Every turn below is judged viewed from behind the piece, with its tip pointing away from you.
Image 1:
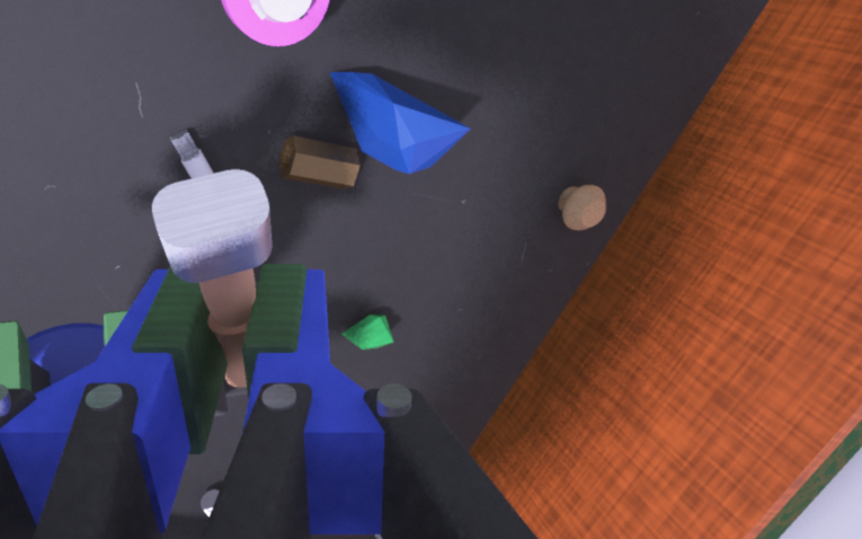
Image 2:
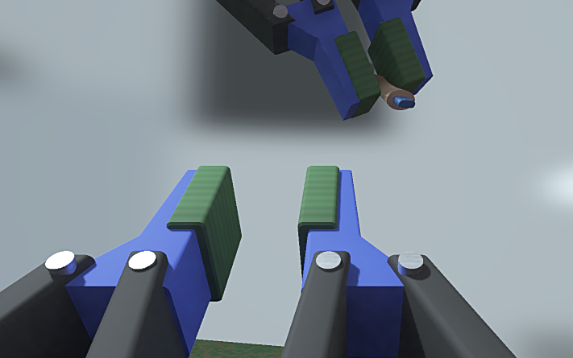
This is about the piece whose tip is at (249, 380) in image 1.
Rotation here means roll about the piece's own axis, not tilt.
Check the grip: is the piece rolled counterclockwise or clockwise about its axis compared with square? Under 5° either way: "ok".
Counterclockwise

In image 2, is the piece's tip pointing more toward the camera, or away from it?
Toward

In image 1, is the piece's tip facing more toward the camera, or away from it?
Away

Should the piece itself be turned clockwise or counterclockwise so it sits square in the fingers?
Clockwise
